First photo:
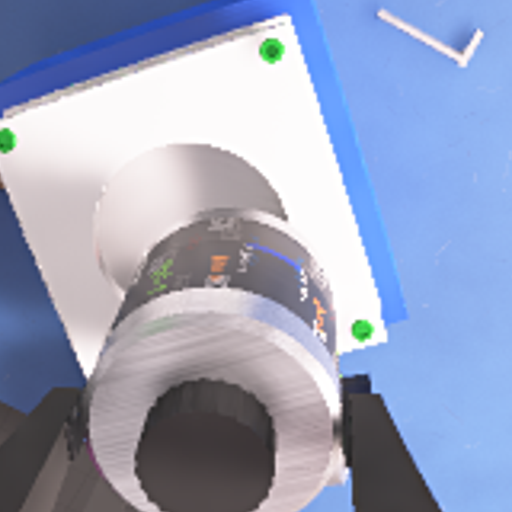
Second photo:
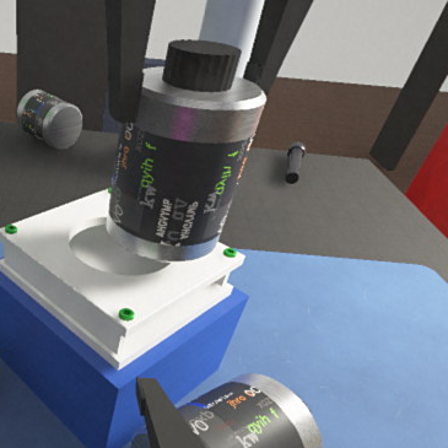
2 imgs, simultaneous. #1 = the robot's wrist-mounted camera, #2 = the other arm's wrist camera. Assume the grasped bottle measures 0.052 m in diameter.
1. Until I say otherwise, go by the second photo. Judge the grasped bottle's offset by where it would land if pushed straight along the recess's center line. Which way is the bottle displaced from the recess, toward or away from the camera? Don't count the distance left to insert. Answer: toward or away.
toward
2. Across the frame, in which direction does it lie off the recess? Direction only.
right
